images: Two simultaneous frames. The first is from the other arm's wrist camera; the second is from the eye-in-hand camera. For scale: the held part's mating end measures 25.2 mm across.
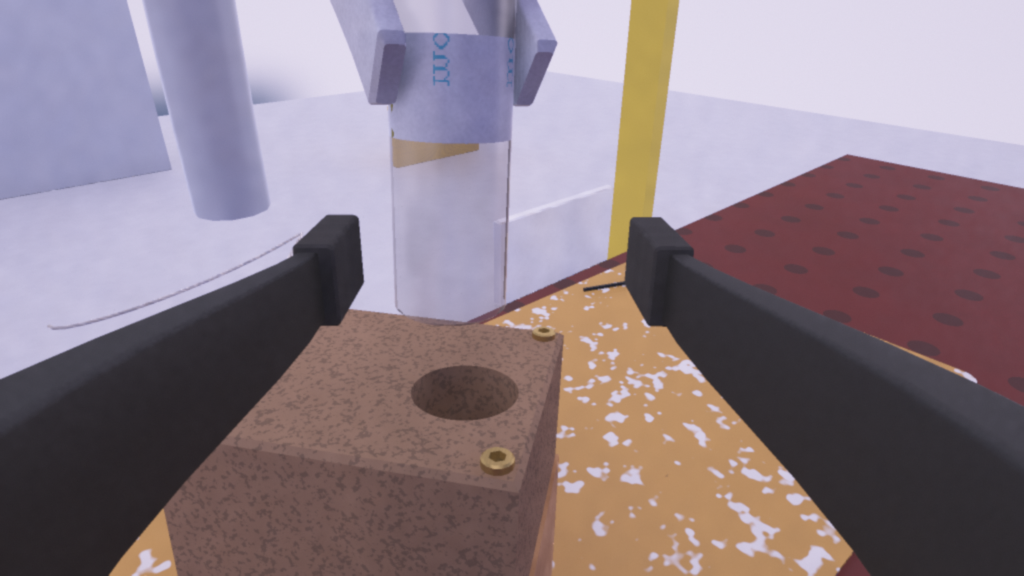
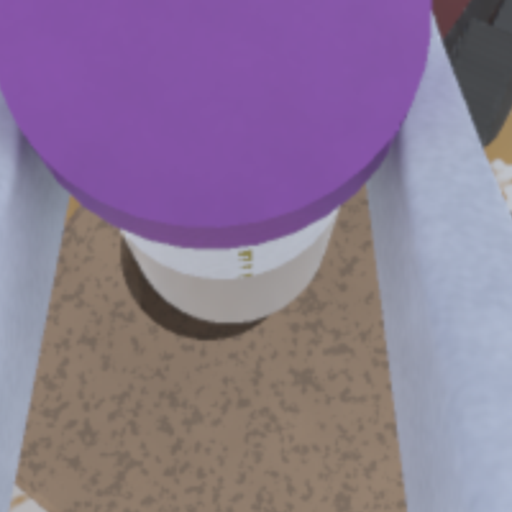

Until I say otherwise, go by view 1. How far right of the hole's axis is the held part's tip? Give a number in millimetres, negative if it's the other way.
-3
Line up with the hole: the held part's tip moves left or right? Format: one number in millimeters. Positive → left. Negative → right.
-3
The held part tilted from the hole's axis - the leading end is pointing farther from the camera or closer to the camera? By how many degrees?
0 degrees
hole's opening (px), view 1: (465, 390)
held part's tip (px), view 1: (450, 306)
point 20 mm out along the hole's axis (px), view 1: (465, 315)
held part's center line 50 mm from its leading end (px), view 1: (451, 74)
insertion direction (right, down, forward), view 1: [-0.04, 0.94, 0.35]
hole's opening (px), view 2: (209, 247)
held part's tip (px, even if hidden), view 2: (230, 223)
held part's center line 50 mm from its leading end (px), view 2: (220, 115)
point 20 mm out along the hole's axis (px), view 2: (204, 221)
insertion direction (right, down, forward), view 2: [0.00, 0.36, 0.93]
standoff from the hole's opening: 22 mm
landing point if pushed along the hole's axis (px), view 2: (232, 252)
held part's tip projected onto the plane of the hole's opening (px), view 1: (450, 392)
